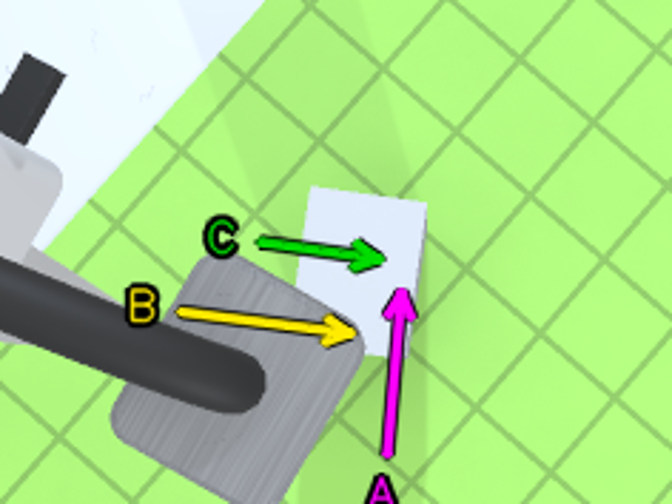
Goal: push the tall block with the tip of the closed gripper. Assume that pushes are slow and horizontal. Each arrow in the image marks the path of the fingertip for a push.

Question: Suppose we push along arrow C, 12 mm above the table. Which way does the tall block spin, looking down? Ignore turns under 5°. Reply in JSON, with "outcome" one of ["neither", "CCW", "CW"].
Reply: {"outcome": "CW"}
